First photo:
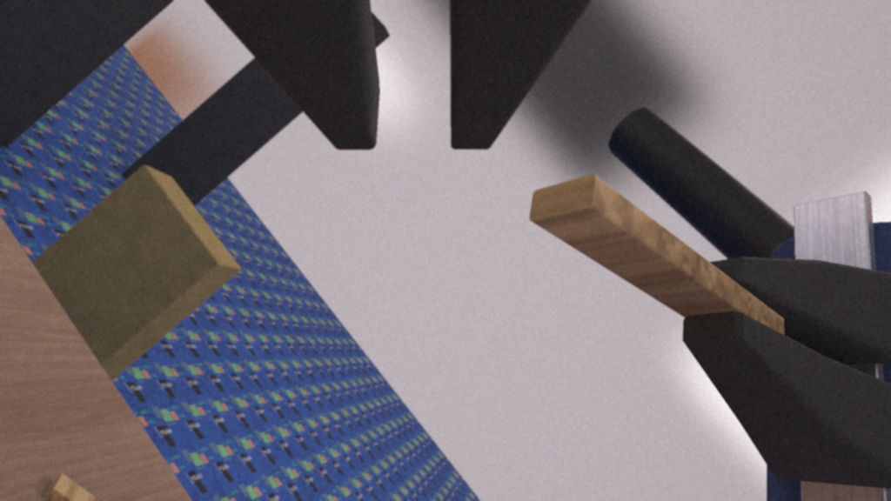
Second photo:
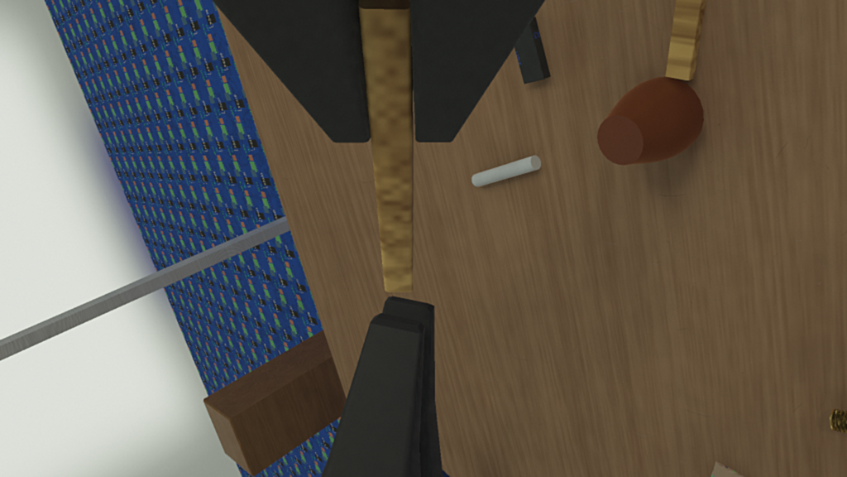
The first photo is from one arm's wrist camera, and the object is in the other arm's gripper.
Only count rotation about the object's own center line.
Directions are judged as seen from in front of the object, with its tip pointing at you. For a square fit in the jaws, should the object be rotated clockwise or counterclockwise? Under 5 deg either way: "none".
none

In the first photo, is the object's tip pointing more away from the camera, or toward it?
Toward
